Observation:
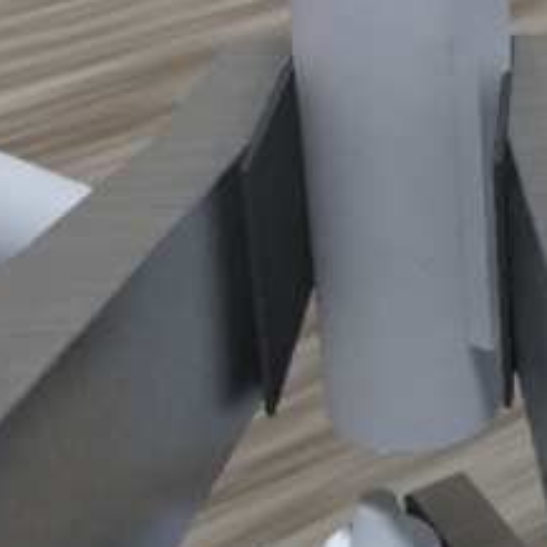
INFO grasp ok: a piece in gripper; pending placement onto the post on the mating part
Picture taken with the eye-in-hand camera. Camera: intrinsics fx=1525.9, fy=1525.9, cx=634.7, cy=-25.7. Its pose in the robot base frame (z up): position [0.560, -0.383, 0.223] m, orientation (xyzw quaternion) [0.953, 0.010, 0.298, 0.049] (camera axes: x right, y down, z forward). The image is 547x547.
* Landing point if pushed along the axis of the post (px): (421, 473)
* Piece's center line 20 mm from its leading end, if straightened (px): (404, 228)
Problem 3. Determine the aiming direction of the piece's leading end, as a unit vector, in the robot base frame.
[0.19, -0.97, -0.17]
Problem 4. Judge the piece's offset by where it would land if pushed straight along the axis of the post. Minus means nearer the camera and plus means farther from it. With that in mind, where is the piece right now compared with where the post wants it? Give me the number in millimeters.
+4 mm
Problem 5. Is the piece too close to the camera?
No.
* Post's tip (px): (377, 500)
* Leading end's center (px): (416, 399)
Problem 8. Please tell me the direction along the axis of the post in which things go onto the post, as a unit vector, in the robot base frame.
[0.19, -0.97, -0.17]
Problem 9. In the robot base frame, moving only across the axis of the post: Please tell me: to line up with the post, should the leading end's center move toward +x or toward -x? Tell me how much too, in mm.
6 mm -x
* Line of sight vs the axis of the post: 53°
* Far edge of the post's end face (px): (376, 488)
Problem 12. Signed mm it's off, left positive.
-5 mm
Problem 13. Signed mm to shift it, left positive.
5 mm
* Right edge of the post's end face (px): (397, 498)
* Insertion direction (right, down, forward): [0.01, 0.94, 0.33]
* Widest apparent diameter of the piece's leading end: 180 px
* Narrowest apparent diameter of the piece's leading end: 103 px
